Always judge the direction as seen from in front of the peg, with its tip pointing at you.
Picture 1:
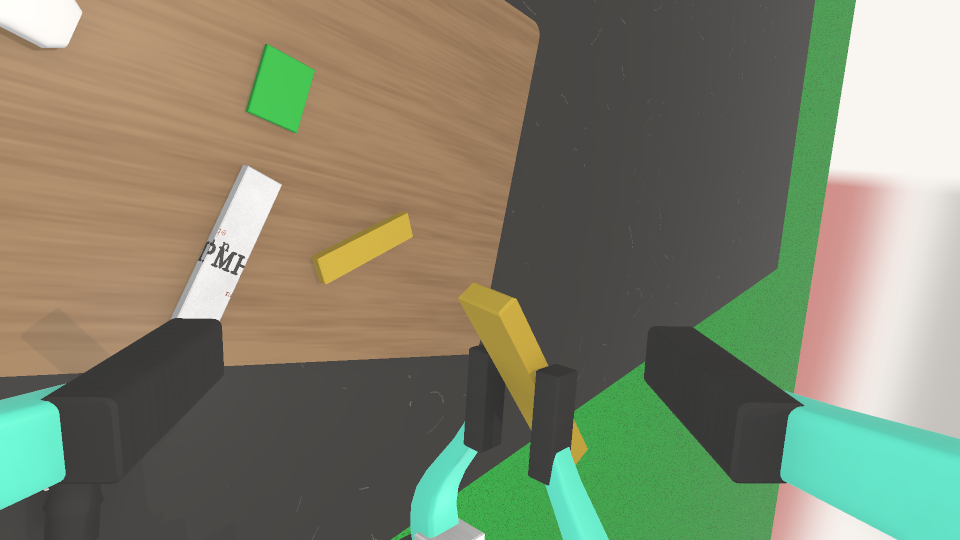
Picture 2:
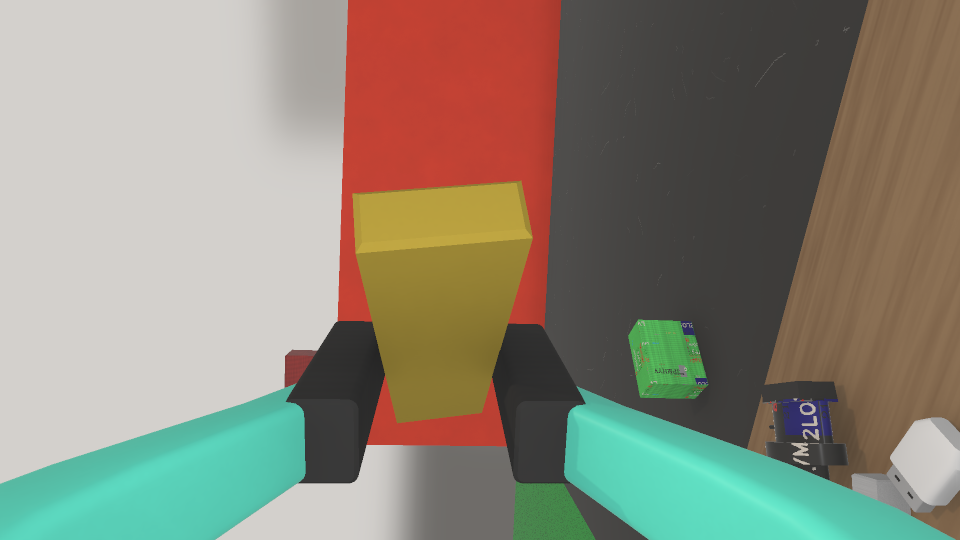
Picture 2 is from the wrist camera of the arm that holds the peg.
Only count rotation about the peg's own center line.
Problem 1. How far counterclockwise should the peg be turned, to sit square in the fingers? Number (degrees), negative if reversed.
7

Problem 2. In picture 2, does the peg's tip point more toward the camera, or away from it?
away

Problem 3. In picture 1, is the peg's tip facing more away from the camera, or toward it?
toward
